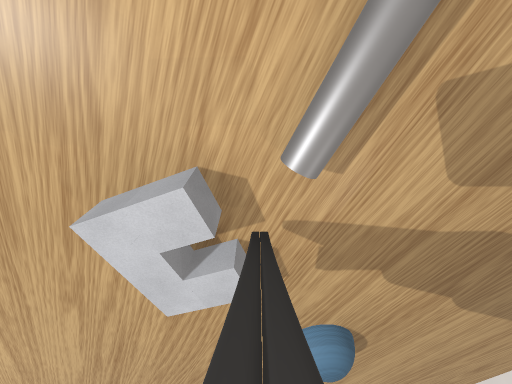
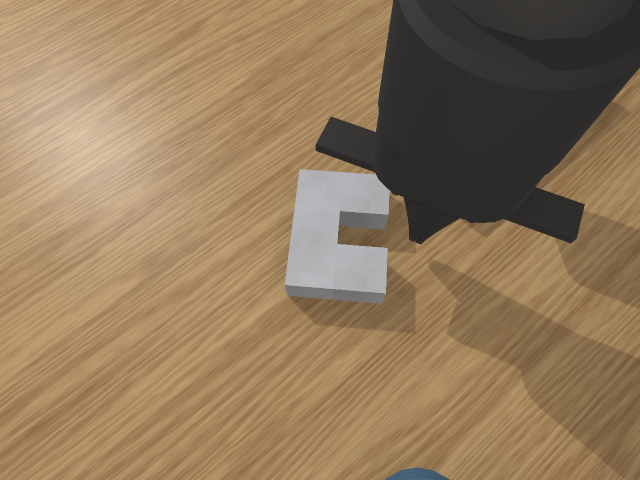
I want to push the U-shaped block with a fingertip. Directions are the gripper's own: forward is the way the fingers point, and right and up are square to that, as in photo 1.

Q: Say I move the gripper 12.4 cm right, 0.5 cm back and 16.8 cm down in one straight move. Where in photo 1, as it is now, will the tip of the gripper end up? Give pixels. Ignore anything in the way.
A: (403, 379)

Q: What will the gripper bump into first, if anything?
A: Nothing
